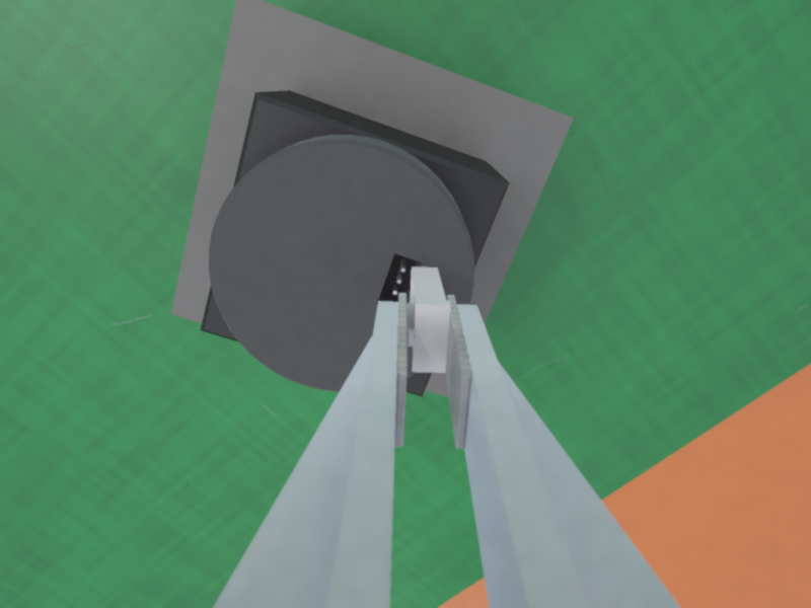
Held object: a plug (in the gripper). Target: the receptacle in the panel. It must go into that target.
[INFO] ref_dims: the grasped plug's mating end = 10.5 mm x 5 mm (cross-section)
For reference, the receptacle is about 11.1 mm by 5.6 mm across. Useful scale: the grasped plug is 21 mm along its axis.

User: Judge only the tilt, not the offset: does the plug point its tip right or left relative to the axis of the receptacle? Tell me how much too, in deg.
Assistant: left, 2°
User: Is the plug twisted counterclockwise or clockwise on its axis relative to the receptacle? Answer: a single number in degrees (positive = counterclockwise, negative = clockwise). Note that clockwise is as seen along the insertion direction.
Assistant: 17
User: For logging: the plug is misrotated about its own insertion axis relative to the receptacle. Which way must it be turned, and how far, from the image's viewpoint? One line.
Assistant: clockwise 17 degrees
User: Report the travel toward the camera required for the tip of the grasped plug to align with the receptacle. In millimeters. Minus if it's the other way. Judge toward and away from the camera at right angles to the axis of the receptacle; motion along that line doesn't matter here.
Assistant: 2
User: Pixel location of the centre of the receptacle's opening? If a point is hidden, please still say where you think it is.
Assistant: [399, 284]
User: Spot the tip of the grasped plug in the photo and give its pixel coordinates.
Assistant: [422, 292]
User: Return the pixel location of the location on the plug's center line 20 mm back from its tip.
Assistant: [430, 335]
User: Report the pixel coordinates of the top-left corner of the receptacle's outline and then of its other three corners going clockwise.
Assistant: [394, 253], [422, 262], [403, 313], [376, 304]
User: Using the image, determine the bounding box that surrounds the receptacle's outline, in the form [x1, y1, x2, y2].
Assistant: [376, 253, 422, 313]
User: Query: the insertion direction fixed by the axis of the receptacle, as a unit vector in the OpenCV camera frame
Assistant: [0.00, -0.37, 0.93]
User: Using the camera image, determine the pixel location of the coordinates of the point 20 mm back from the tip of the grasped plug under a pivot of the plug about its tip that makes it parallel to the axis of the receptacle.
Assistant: [426, 334]
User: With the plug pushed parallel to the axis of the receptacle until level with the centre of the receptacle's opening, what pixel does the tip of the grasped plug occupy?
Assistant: [422, 291]
